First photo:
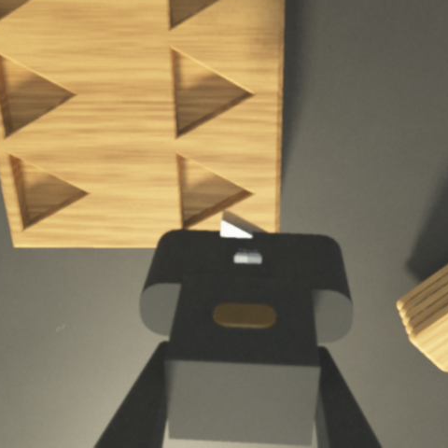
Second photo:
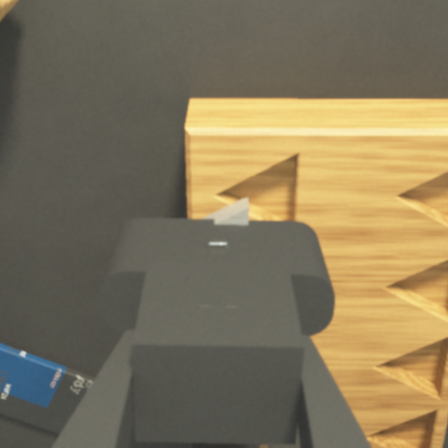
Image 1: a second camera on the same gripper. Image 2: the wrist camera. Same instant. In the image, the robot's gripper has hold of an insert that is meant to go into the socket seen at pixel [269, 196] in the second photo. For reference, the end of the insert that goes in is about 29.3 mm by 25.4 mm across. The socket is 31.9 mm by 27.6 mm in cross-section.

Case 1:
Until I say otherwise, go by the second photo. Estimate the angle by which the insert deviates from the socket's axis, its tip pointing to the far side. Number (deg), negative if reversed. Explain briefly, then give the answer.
If it were straight, the insert would be seen about 33° from end-on
It's seen about 30° from end-on
Its tail end leans 33 - 30 = 3° to the near side, so its tip points to the far side
So: 3

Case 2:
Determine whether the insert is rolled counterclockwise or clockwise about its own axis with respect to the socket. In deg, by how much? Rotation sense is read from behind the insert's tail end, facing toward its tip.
Clockwise, 2°

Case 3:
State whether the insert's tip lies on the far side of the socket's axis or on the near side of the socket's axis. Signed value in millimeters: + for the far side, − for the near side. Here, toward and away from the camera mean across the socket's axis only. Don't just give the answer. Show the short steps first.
The second photo: tip at (217, 233), socket at (269, 196)
The first photo: tip at (249, 242), socket at (204, 193)
Let g be the gap along the axis, d the offset away from the second photo's camera, and s the offset to the right in the second photo
s ≈ -17.1 mm
In the second photo it looks 9.4 mm out along the axis: 0.49 g + 0.87 d + 0.07 s = 9.4
In the first photo it looks 12.9 mm out along the axis: 0.45 g - 0.86 d + 0.22 s = 12.9
Solving: g = 29.0 mm, d = -4.2 mm
So: -4.2

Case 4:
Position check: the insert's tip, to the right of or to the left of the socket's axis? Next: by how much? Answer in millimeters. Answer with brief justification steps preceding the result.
Tip at (217, 233), socket at (269, 196)
Gap along the axis ≈ 29.0 mm
Pushed straight in, it lands at (219, 187)
Its miss has a component of 49.7 px left
Scale that way ≈ 2.91 px/mm
Offset = 49.7 / 2.91 = 17.1 mm
So: Left, 17.1 mm

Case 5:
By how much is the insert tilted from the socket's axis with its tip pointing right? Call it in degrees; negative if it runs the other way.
-1

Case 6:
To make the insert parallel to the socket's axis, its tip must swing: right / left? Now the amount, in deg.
Right, 1°
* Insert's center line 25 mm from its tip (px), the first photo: (246, 291)
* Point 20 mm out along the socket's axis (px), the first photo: (199, 219)
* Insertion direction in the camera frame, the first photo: [0.02, -0.40, 0.92]
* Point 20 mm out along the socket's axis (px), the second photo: (272, 227)
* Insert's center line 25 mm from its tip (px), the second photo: (217, 282)
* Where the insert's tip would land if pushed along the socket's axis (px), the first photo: (250, 201)

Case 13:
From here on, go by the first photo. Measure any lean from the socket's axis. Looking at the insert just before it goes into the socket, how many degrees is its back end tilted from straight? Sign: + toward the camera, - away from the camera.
-3°

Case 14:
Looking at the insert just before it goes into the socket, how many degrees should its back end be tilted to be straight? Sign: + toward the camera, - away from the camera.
+3°
